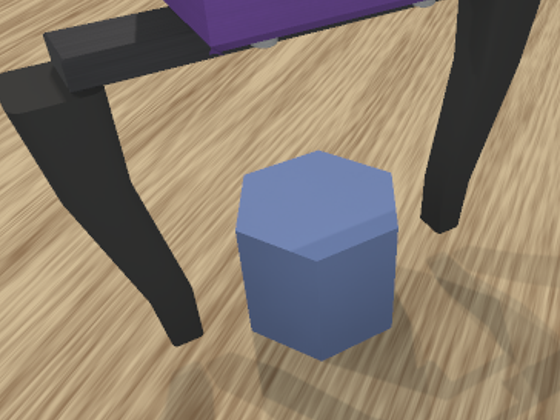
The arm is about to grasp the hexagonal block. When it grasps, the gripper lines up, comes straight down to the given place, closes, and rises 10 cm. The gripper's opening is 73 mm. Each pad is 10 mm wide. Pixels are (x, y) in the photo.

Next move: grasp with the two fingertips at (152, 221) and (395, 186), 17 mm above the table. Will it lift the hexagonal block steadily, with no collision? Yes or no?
No
